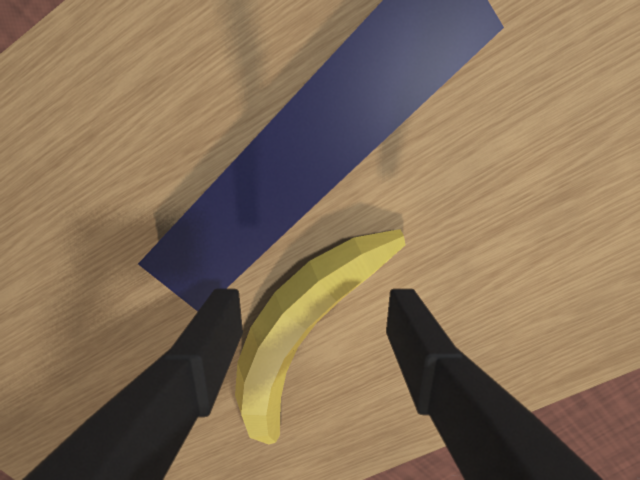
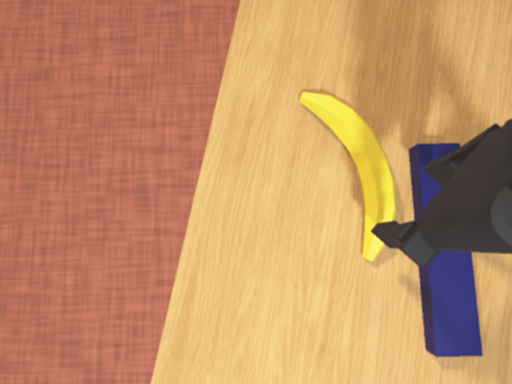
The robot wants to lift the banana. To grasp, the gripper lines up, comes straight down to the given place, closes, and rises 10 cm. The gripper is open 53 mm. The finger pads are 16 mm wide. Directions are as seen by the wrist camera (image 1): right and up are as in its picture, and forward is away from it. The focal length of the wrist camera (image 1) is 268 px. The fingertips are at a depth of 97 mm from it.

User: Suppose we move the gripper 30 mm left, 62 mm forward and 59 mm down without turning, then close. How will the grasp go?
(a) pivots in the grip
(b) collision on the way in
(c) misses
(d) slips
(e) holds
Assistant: e

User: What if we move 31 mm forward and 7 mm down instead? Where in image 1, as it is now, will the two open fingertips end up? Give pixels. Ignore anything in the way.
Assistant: (260, 309) and (370, 309)
